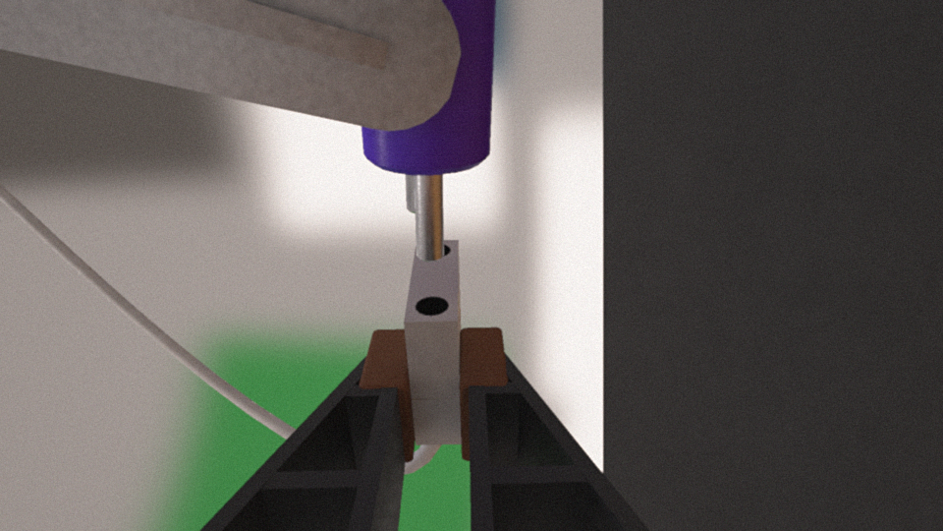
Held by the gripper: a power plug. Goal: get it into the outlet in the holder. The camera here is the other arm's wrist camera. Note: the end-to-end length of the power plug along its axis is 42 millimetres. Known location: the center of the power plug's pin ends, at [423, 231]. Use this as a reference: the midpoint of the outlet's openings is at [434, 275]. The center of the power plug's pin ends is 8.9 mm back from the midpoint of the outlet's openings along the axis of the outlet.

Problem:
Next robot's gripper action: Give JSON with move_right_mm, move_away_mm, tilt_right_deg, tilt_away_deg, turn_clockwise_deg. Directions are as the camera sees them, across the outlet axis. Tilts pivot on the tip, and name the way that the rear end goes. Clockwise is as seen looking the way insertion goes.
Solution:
{"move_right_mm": 1.5, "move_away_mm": -0.5, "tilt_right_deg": -2, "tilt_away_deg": -1, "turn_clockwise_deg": 10}
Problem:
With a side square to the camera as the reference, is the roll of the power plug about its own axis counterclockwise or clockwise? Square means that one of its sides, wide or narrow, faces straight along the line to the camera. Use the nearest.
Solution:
counterclockwise
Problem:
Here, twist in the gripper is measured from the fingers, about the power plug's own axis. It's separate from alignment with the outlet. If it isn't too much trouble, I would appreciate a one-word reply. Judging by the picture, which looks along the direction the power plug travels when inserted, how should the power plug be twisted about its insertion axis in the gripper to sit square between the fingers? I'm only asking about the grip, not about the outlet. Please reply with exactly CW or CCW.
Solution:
CW
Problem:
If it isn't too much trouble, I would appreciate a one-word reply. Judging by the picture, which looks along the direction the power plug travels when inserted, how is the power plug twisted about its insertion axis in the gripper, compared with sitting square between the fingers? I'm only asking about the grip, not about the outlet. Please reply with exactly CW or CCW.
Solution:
CCW
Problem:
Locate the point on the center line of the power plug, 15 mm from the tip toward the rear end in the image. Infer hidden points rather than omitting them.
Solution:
[421, 147]
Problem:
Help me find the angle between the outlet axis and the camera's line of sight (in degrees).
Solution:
58°
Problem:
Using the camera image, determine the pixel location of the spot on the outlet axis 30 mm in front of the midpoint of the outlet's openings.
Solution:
[424, 109]
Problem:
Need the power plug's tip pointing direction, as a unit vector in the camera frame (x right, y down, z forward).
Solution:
[-0.02, 0.87, 0.49]
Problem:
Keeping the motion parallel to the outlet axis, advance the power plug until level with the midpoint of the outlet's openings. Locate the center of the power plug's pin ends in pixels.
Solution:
[426, 274]
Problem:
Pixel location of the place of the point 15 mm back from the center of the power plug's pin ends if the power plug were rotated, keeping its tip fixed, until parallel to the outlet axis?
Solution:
[418, 147]
